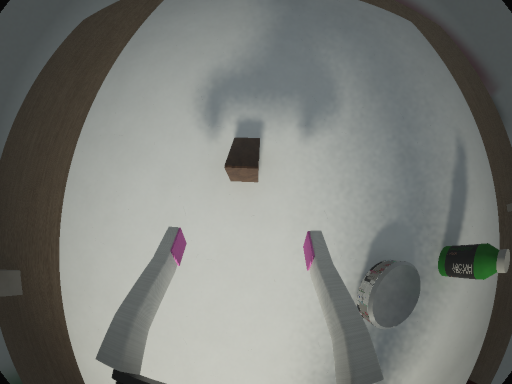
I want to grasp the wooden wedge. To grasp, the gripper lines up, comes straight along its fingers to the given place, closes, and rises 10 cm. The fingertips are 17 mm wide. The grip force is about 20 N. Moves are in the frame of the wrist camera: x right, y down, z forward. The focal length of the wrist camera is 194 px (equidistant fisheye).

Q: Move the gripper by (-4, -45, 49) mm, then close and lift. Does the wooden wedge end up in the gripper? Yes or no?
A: No
